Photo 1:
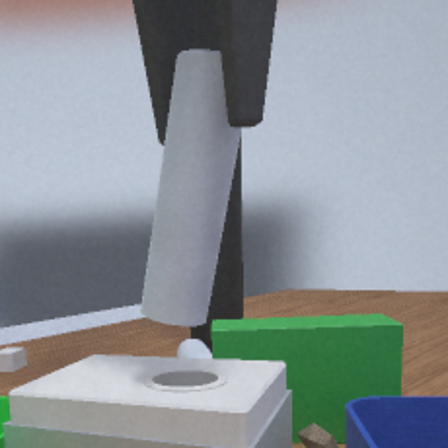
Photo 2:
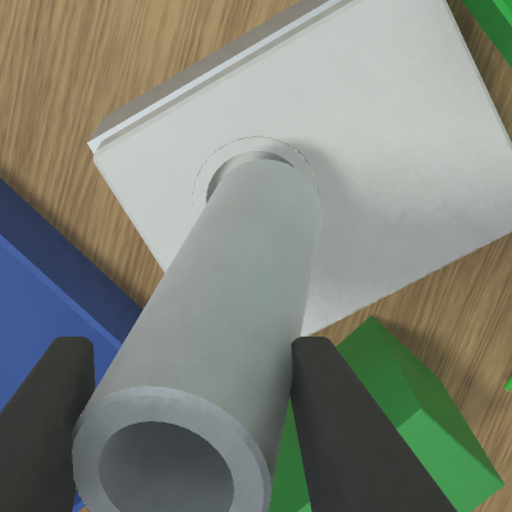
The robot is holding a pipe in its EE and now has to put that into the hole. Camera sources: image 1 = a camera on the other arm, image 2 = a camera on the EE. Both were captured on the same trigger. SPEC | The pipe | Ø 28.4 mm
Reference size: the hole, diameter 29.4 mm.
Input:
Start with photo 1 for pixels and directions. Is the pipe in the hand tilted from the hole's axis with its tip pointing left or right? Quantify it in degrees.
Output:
11.3° left
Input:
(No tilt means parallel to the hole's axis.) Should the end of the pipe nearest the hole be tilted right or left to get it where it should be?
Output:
right
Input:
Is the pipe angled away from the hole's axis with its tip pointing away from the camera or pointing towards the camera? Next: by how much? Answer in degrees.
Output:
7.5° away
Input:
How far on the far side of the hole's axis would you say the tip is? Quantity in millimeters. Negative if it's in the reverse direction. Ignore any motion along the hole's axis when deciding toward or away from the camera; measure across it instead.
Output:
-3
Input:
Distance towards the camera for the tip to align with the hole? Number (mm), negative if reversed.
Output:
-3
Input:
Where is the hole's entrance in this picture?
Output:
(184, 378)
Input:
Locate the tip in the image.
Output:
(173, 315)
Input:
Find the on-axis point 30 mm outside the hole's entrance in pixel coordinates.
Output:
(182, 311)
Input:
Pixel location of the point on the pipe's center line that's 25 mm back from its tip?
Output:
(182, 258)
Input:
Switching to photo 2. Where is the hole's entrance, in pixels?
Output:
(255, 199)
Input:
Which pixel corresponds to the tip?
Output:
(266, 212)
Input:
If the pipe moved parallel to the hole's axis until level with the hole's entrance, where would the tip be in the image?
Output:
(256, 183)
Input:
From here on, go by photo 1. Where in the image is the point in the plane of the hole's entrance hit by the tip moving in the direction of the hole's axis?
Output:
(175, 380)
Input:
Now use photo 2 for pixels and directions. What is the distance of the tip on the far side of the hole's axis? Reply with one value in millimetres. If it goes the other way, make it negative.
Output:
-5
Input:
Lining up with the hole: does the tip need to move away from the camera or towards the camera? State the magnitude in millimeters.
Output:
5 mm away
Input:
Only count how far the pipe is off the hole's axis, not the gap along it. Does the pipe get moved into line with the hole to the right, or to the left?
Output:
left
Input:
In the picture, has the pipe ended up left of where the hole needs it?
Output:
No
